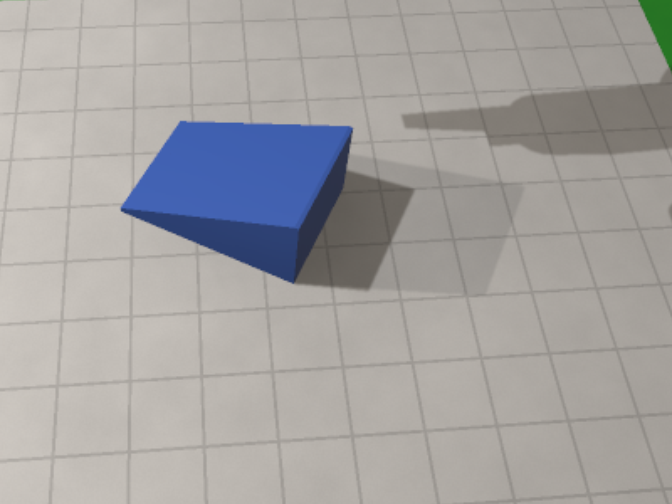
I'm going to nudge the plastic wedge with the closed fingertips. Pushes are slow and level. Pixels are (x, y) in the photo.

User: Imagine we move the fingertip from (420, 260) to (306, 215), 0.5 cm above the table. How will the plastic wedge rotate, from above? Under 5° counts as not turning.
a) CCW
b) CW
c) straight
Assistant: c
